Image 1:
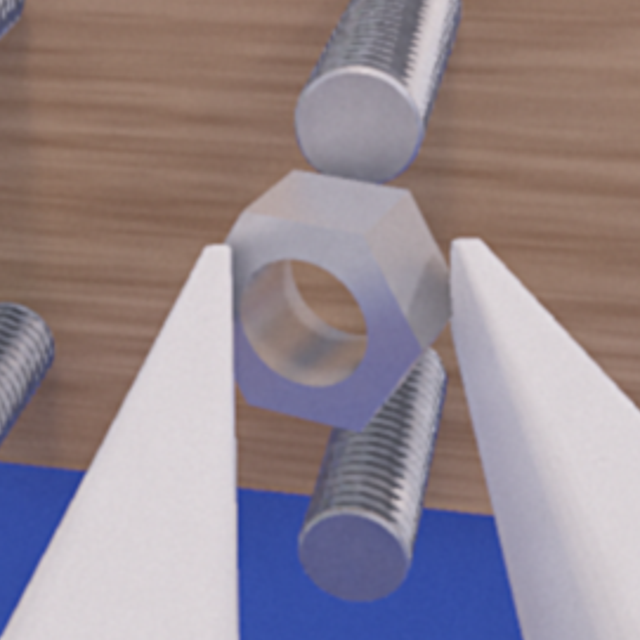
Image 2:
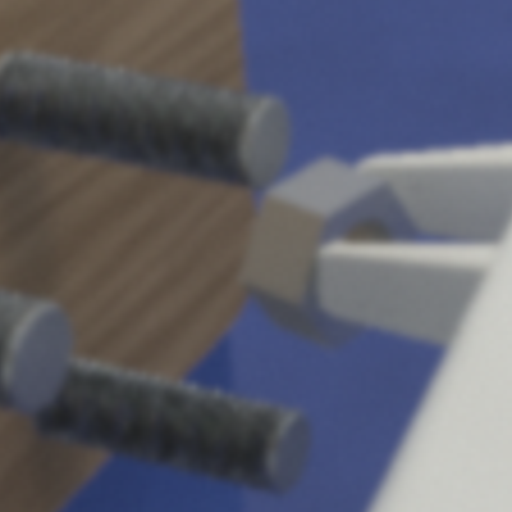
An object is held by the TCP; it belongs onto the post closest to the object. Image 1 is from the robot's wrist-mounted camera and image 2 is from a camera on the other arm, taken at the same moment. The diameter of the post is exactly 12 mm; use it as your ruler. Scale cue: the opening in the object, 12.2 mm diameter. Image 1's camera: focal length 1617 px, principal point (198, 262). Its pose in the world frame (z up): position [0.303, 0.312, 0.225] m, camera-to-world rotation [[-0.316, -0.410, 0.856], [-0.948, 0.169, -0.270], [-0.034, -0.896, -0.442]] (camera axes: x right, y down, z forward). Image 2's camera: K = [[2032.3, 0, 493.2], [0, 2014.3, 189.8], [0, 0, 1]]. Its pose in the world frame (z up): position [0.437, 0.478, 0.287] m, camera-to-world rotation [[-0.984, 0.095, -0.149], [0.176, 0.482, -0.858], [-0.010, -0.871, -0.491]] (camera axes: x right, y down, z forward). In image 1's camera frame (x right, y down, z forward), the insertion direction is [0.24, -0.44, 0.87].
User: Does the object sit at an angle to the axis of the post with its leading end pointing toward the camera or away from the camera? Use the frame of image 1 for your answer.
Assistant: Toward
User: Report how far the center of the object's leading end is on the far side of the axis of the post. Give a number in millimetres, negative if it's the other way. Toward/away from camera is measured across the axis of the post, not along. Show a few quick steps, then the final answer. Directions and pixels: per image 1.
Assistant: Image 1: leading end at (350, 275), post at (357, 129)
Image 2: leading end at (298, 240), post at (270, 144)
Let g be the gap along the axis, d the offset away from image 1's camera, and s the offset to the right in image 1
s ≈ 4.1 mm
In image 1 it looks 12.5 mm out along the axis: 0.39 g + 0.92 d - 0.03 s = 12.5
In image 2 it looks 5.7 mm out along the axis: 0.9 g + 0.1 d + 0.42 s = 5.7
Solving: g = 3.0 mm, d = 12.4 mm
Answer: 12.4
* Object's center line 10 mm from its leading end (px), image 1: (303, 322)
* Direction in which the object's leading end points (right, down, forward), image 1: [0.48, -0.40, 0.78]
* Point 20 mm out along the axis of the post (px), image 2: (420, 172)
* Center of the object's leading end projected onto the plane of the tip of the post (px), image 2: (276, 236)
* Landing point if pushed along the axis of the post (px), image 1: (355, 261)
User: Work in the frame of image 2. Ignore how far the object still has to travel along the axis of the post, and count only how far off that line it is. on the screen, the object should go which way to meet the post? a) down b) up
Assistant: b
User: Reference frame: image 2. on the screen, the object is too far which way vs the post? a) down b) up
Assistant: a
